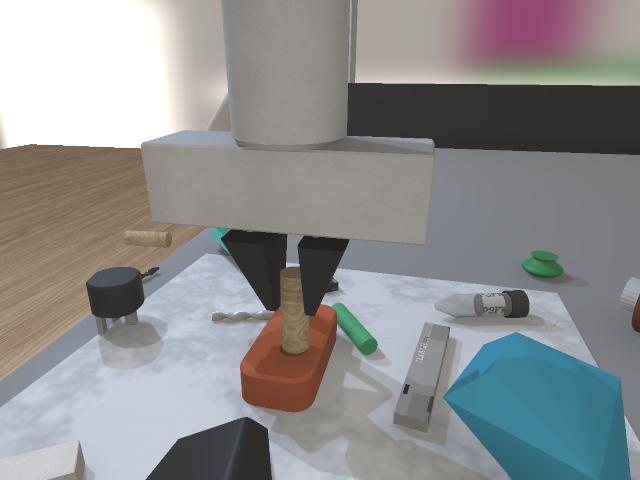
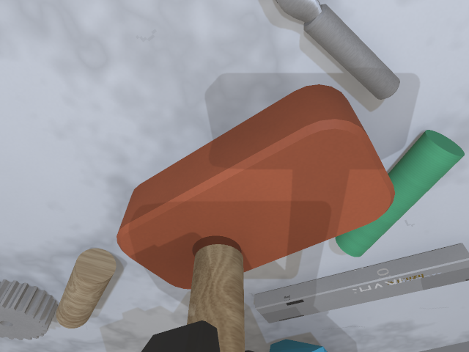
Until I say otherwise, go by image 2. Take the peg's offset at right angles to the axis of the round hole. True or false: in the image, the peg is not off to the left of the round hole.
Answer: True
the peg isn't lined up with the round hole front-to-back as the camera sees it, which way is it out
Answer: back, away from the camera
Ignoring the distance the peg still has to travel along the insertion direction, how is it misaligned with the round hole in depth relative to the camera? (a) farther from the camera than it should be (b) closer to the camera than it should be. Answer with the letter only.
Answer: a
